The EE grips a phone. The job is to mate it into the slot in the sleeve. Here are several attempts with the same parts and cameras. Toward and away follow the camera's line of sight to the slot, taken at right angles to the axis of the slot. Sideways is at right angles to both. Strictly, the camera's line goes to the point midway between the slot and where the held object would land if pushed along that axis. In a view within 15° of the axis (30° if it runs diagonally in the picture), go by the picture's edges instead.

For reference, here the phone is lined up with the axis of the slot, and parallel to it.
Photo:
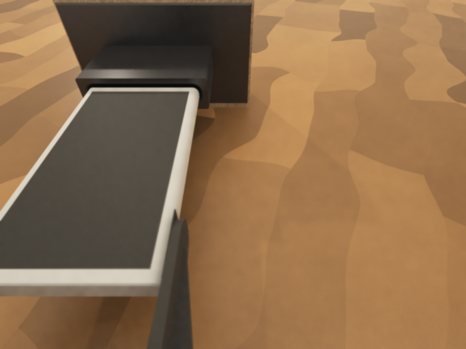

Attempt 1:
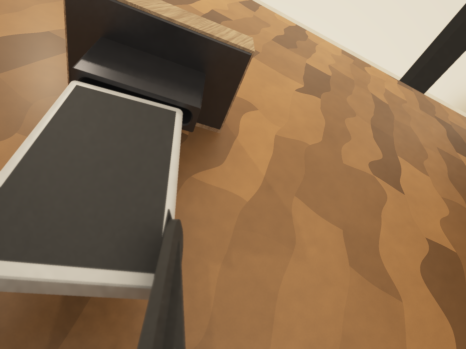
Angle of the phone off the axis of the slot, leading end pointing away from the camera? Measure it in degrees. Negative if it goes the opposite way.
+5
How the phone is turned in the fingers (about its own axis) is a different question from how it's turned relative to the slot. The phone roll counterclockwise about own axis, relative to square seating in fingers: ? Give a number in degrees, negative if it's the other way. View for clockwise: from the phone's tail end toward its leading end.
-21
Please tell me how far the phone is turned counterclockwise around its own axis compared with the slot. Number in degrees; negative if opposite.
0
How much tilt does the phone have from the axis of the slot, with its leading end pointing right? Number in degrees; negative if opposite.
-3
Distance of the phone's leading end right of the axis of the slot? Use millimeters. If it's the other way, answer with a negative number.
-4.7

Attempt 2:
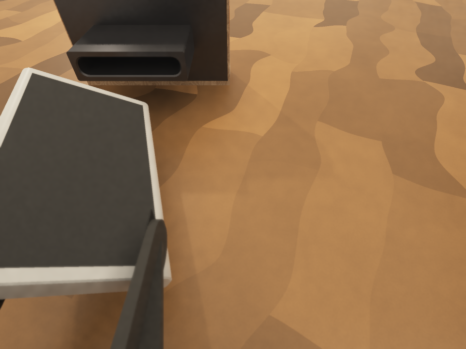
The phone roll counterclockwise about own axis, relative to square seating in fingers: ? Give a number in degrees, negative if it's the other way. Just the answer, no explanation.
-30
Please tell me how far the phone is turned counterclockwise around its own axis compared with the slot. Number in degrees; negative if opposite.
-30
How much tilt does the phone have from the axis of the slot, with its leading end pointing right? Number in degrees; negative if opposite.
-12
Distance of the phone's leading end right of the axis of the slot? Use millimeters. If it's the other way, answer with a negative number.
-10.1

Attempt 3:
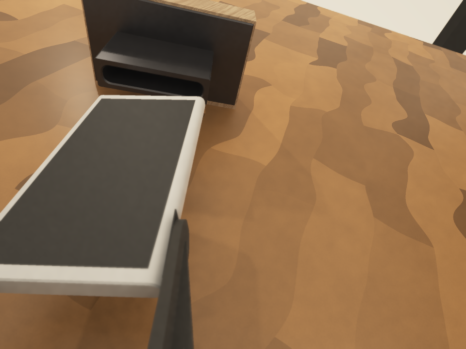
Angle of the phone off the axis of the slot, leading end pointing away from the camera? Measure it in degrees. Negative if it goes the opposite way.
+2
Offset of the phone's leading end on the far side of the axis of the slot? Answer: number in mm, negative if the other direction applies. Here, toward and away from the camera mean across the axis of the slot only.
-4.4
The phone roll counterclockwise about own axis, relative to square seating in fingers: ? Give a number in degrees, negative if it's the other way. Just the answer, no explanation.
0
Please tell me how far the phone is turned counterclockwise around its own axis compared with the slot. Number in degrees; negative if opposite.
+12
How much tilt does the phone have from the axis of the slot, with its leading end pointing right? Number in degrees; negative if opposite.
+3
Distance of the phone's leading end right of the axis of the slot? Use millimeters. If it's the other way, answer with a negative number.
+3.6
